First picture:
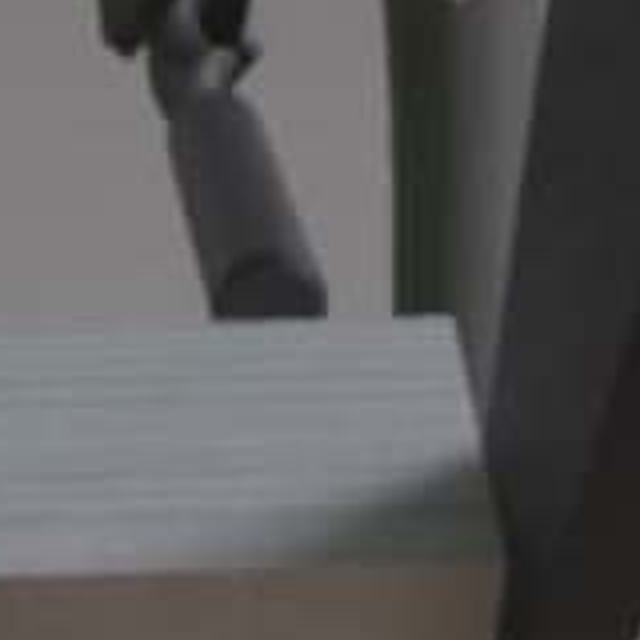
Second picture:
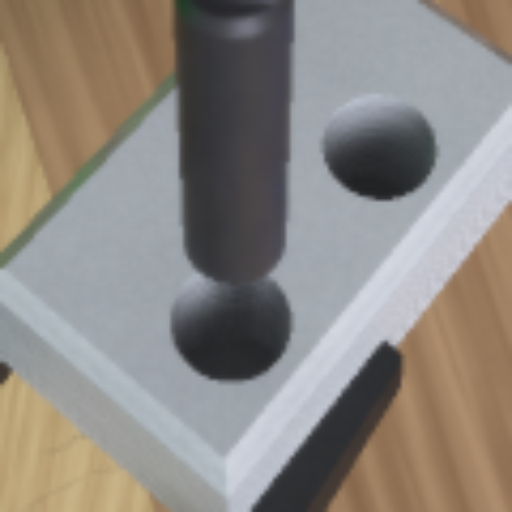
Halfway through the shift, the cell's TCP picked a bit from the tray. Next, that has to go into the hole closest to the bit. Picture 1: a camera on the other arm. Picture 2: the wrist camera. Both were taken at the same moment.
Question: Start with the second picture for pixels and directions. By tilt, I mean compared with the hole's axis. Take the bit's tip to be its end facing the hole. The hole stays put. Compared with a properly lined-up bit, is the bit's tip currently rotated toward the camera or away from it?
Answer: The tip is rotated 8° toward the camera.
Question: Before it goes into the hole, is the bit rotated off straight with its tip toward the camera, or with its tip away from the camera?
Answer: It's rotated with its tip toward the camera.
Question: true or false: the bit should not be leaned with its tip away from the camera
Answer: false
